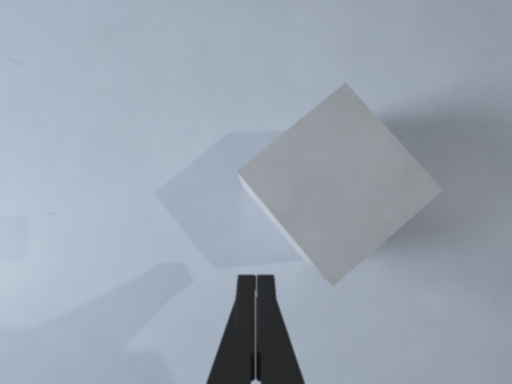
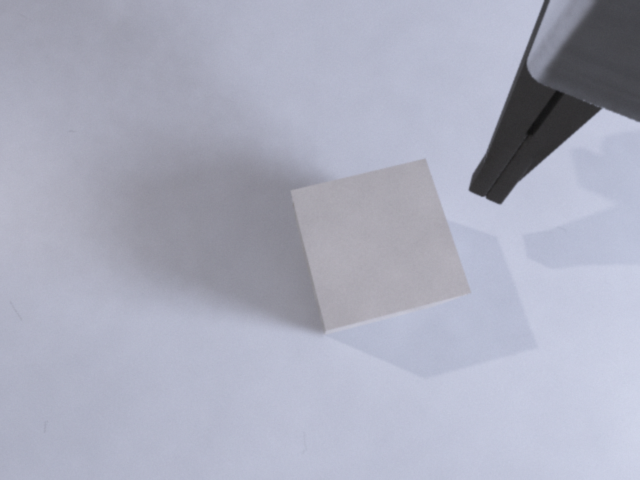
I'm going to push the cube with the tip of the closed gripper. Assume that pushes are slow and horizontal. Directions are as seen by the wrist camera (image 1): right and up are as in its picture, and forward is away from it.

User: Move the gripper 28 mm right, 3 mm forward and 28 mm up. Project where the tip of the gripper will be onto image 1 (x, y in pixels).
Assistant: [328, 212]

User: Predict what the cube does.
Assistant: It slides, and turns counterclockwise by about 15° (seen from above).
